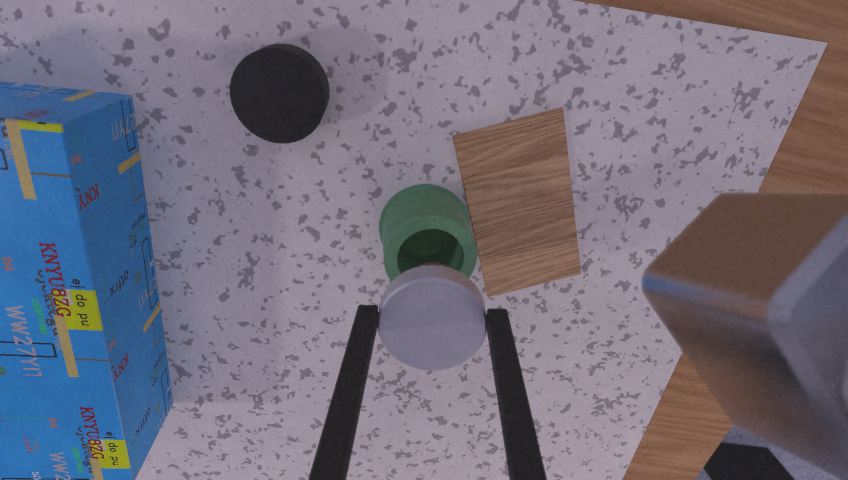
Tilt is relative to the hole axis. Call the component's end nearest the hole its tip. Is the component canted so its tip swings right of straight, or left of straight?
Right

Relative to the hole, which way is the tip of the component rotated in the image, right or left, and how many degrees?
Right, 6 degrees

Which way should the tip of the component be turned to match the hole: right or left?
Left

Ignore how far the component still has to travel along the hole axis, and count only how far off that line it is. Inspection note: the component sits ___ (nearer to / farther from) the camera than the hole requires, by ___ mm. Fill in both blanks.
Farther from, 7.5 mm

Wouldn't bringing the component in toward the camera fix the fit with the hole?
Yes

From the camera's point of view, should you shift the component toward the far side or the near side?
The near side

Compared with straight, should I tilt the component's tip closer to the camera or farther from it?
Closer to the camera.

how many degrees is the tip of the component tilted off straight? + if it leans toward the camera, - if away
-4°

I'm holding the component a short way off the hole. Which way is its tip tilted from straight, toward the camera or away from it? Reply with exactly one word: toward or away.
away

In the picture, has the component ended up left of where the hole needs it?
Yes

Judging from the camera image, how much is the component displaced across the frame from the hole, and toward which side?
1.3 mm toward the left

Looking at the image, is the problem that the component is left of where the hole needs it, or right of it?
It's left of it.
